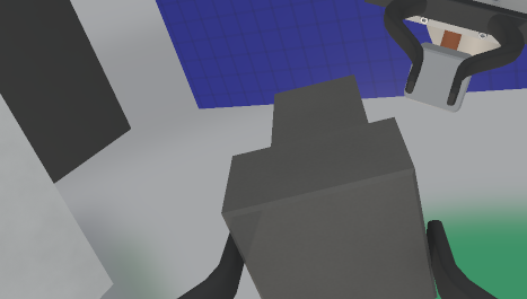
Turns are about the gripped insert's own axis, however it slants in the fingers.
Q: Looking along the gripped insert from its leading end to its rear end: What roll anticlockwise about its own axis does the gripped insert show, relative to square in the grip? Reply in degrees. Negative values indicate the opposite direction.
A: -12.8
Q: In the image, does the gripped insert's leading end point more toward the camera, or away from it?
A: Away
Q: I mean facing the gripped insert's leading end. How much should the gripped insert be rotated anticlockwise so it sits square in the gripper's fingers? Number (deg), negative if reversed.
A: 12.8
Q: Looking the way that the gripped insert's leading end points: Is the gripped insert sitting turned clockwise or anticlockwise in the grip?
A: Anticlockwise
